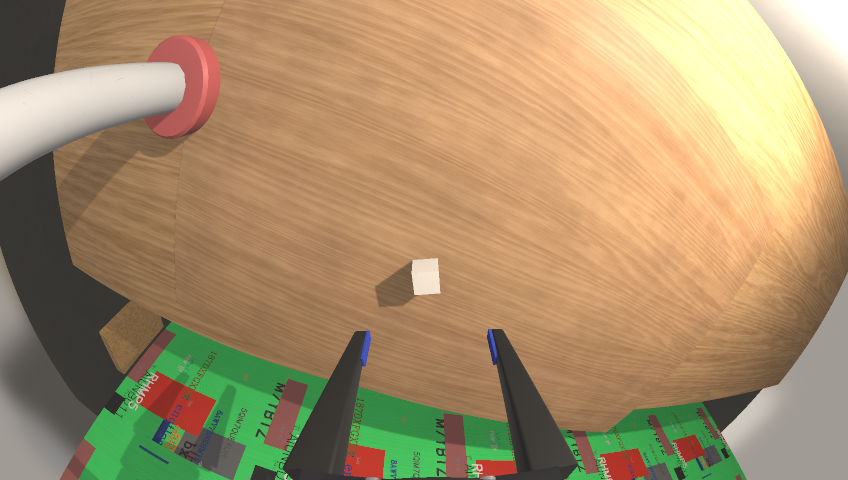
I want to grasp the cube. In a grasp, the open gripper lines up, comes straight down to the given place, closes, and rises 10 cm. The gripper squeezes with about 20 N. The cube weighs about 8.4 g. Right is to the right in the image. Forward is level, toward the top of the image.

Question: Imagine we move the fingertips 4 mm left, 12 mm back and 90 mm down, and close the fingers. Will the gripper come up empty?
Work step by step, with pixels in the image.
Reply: Open fingertips: (383, 270) and (462, 269)
Their height above the table: 9 mm
Way in: clear.
The fingers overlap it by 12 mm from their tips.
Width at the pads: 21 mm
Once gripped, the pads press on it head-on.
Weight: about 8.4 g
Center of mass: (426, 276), 5 mm horizontally from the middle of where it's gripped
The pads can hold that.
Answer: No.

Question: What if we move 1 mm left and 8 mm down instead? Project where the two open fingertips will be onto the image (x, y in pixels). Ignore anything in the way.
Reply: (370, 325) and (483, 323)

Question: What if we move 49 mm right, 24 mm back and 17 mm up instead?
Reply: (458, 385) and (565, 375)

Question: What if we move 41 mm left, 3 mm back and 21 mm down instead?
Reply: (313, 312) and (415, 314)

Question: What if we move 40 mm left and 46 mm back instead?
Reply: (319, 380) and (416, 384)
